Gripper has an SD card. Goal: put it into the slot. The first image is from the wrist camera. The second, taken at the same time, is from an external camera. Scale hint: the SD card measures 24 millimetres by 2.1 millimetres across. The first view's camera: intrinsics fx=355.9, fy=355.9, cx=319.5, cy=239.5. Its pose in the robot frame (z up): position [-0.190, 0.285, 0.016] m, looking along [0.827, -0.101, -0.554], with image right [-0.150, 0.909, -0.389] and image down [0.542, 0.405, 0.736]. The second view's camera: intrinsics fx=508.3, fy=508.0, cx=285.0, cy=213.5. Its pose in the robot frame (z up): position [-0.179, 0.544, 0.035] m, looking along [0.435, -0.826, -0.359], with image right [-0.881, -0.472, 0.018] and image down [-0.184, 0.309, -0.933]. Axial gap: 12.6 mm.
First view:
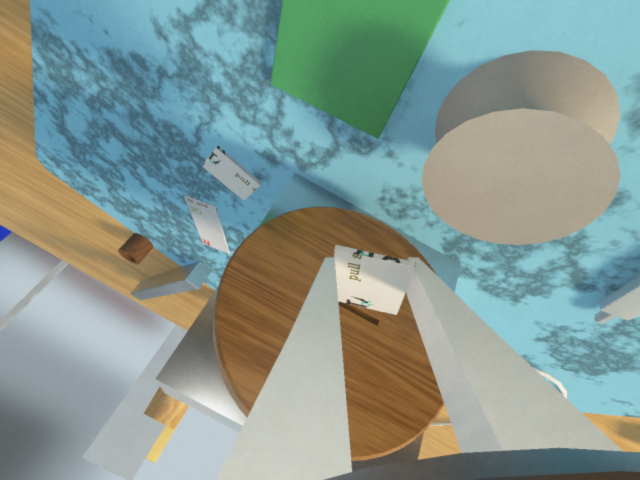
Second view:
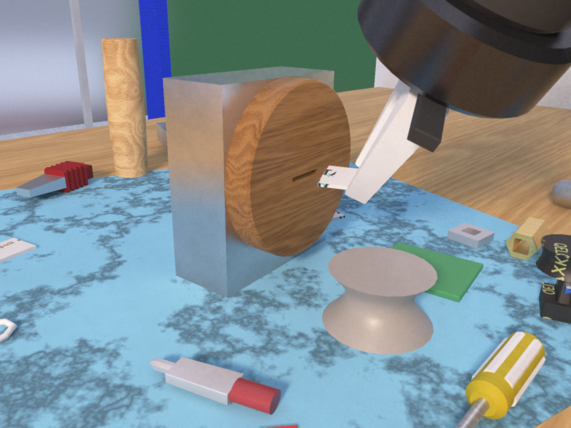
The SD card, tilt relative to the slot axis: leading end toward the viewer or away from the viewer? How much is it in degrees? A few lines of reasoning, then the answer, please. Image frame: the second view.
Leading end at (323, 175)
10 mm back along its center line: (341, 177)
If it were straight, that would be at (338, 179)
The difference has a component of 2.6 px away from the viewer
At about 0.89 px/mm, that's 2.6 / 0.89 = 2.9 mm
Its back end leans asin(2.9 / 10) = 17° that way, so its leading end points toward the viewer
Answer: toward, 17 degrees

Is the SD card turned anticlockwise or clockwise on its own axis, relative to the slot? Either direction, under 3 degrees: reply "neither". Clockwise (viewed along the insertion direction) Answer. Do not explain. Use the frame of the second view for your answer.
anticlockwise

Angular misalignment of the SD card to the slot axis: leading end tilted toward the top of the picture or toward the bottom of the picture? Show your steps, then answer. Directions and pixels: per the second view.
Leading end at (323, 175)
10 mm back along its center line: (341, 177)
If it were straight, that would be at (338, 179)
The difference has a component of 1.9 px toward the top of the picture
At about 1.85 px/mm, that's 1.9 / 1.85 = 1.0 mm
Its back end leans asin(1.0 / 10) = 6° that way, so its leading end points toward the bottom of the picture
Answer: down

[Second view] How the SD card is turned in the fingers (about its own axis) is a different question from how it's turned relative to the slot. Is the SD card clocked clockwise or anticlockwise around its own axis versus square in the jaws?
clockwise

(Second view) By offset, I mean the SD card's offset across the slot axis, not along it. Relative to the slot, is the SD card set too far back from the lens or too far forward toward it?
Too far forward toward the lens, 1.8 mm.

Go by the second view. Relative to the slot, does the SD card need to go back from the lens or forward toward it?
Back from the lens, 1.8 mm.
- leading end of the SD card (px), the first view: (364, 305)
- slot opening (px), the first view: (351, 308)
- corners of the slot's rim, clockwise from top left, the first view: (326, 291), (379, 320), (377, 326), (323, 296)
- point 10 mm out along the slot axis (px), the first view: (361, 300)
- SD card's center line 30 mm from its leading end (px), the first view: (373, 259)
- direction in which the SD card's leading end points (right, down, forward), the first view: [0.00, 0.60, 0.80]
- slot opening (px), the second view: (305, 175)
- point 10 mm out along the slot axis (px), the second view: (320, 178)
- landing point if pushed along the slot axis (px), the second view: (304, 171)
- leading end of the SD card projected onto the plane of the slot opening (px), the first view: (351, 315)
